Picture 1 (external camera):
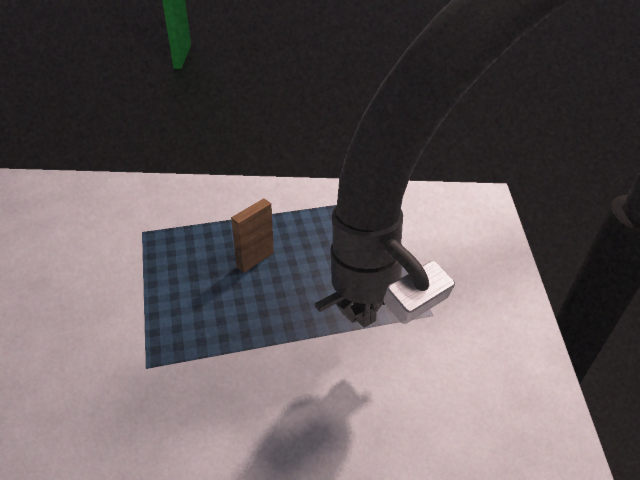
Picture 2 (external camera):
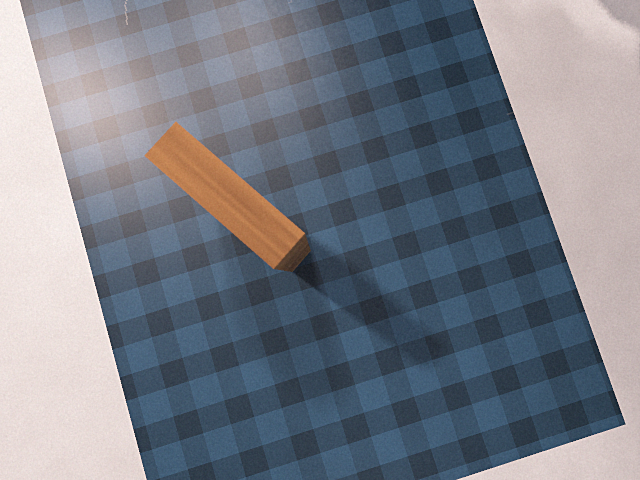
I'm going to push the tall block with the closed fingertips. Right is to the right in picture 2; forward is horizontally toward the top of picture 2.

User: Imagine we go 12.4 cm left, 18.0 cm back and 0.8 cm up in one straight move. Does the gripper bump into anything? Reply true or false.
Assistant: true
